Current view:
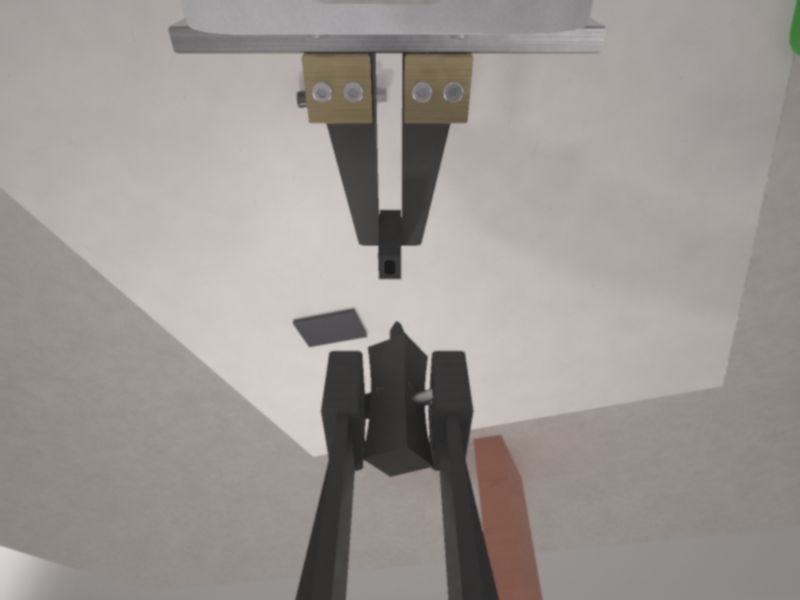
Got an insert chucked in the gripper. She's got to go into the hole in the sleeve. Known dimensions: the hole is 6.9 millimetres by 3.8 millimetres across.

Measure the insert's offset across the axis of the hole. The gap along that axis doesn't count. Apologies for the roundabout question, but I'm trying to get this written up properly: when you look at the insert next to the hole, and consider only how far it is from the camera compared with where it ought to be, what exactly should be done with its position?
Move it farther from the camera
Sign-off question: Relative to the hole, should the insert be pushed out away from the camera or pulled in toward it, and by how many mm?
Out away from the camera, 1.5 mm
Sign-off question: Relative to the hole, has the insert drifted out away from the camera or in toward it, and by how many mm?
In toward the camera, 1.5 mm
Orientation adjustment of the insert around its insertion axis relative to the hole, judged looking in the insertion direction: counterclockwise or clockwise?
clockwise
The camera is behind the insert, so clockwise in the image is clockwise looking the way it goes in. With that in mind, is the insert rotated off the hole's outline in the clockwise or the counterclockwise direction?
It's rotated off in the counterclockwise direction.
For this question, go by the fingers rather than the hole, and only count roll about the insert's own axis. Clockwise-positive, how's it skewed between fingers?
-31°
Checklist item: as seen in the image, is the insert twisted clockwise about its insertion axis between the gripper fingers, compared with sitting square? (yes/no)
No
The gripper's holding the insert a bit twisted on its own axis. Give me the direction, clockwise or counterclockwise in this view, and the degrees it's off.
Counterclockwise, 31°
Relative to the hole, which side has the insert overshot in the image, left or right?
Right
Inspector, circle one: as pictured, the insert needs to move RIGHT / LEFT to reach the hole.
Left
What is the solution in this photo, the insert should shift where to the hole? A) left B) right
A
